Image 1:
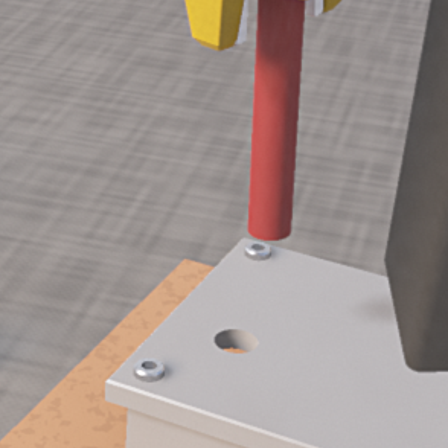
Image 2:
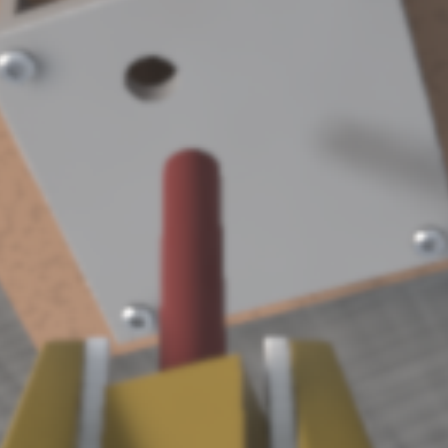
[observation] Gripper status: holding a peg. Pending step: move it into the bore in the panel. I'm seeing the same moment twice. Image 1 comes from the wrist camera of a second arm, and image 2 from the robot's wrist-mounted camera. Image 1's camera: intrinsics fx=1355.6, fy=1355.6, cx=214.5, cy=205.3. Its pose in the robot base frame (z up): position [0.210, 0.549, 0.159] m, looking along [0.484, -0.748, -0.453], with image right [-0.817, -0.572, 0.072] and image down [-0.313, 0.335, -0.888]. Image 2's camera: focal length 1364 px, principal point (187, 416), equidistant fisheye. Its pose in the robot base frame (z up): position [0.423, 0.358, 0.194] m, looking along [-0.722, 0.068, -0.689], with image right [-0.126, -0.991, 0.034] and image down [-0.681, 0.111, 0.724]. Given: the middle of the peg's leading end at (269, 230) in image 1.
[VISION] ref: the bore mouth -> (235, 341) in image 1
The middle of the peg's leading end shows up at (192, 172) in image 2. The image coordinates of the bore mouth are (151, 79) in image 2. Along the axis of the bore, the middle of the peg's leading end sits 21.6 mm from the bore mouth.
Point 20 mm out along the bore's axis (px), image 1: (245, 244)
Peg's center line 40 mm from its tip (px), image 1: (280, 14)
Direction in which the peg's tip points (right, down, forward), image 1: [-0.03, 0.89, 0.46]
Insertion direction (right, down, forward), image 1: [-0.07, 0.89, 0.45]
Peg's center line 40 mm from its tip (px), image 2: (192, 379)
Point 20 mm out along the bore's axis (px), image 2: (153, 159)
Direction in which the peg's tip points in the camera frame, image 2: [0.00, -0.70, 0.71]
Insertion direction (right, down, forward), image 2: [-0.03, -0.72, 0.69]
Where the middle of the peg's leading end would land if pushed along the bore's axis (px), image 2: (186, 85)
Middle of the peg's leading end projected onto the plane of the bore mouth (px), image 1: (258, 333)
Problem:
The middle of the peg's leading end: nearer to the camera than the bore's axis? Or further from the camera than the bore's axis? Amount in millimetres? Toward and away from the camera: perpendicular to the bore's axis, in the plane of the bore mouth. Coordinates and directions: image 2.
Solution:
Further, 1.3 mm
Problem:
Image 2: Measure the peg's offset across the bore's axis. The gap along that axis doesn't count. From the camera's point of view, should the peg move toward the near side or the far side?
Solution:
Toward the near side.
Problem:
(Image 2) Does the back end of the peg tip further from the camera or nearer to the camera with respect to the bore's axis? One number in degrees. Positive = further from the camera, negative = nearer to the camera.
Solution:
-2
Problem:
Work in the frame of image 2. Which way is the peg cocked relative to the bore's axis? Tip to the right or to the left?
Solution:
Right
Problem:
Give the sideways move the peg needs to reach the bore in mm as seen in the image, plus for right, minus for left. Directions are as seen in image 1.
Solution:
-4.0 mm
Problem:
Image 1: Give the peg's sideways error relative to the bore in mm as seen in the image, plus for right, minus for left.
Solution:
+4.0 mm
